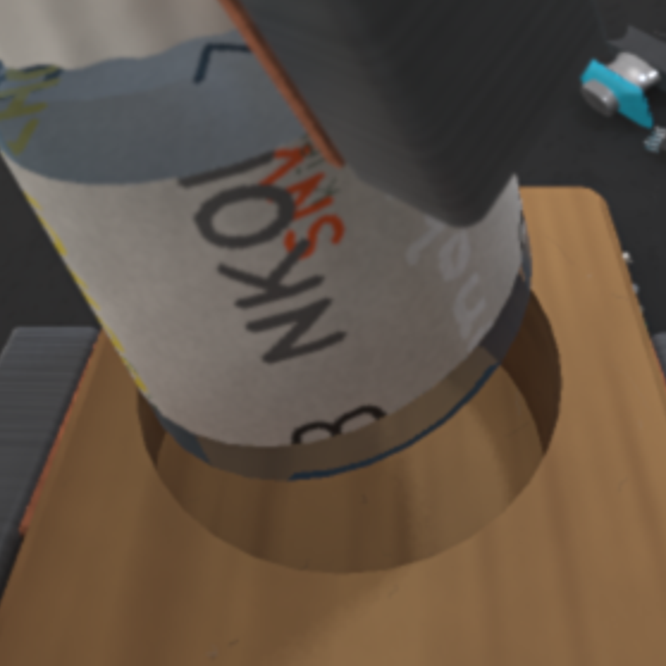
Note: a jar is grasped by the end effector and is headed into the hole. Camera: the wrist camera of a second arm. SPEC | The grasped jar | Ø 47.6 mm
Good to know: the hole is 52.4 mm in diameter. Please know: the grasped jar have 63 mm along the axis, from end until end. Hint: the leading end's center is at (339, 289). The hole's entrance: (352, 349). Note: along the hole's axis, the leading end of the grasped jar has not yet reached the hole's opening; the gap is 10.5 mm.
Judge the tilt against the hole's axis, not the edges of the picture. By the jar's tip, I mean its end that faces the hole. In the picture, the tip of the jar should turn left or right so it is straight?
left
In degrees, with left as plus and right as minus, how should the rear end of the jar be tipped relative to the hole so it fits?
-15°
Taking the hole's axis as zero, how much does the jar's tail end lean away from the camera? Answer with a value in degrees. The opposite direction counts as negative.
-2
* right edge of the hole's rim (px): (556, 342)
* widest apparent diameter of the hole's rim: 425 px
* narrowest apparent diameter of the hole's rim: 366 px
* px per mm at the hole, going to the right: 7.9
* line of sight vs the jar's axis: 44°
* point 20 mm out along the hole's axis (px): (352, 227)
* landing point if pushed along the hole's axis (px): (339, 350)
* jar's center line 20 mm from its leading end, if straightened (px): (338, 156)
